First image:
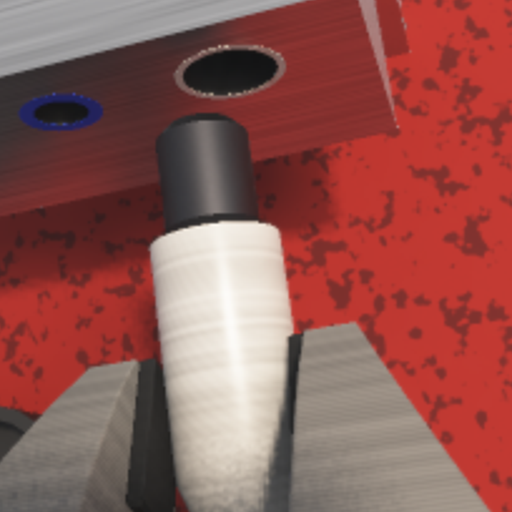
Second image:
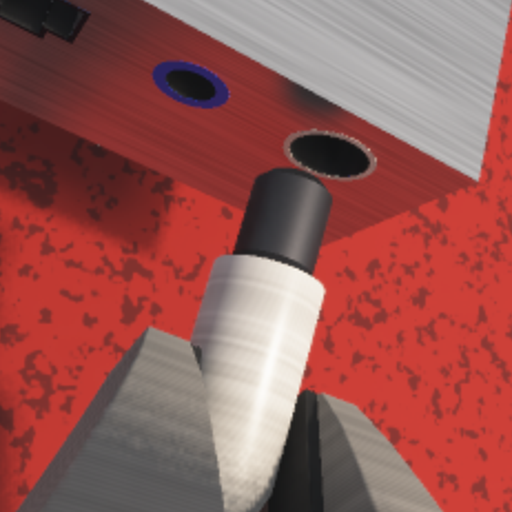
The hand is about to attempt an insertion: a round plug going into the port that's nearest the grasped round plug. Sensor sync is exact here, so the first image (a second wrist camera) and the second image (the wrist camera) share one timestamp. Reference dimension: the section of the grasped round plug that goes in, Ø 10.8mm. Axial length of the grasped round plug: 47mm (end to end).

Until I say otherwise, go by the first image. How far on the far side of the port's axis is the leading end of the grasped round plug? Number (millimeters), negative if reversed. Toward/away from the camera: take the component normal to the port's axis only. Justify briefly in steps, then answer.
The first image: leading end at [200, 125], port at [230, 72]
The second image: leading end at [296, 181], port at [329, 156]
Let g be the gap along the axis, d the offset away from the first image's camera, and s the offset to the right in the first image
s ≈ -4.3 mm
In the first image it looks 5.5 mm out along the axis: 0.89 g + 0.46 d + 0.01 s = 5.5
In the second image it looks -3.4 mm across the axis (right is positive): -0.65 d + 0.76 s = -3.4
Solving: g = 6.1 mm, d = 0.2 mm
So: +0.2
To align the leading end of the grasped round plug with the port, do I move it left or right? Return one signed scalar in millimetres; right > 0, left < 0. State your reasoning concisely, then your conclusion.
Leading end at [200, 125], port at [230, 72]
Gap along the axis ≈ 6.1 mm
Pushed straight in, it lands at [194, 78]
Its miss has a component of 36.4 px left
Scale that way ≈ 8.52 px/mm
Offset = 36.4 / 8.52 = 4.3 mm
So: +4.3
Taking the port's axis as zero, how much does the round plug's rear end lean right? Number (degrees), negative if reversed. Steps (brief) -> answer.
Leading end at [200, 125]
30 mm back along its center line: [233, 383]
If it were straight, that would be at [230, 382]
The difference has a component of 2.6 px right
At about 9.3 px/mm, that's 2.6 / 9.3 = 0.3 mm
Its rear end leans asin(0.3 / 30) = 1° that way, so its leading end points left
So: +1
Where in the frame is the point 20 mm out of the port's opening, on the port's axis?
[251, 234]
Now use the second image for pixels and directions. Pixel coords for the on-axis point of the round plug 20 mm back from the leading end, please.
[256, 321]
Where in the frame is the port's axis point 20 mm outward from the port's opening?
[295, 289]
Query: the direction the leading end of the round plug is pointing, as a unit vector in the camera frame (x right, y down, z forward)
[0.26, -0.92, 0.28]
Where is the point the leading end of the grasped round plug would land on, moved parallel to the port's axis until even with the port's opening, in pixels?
[306, 141]
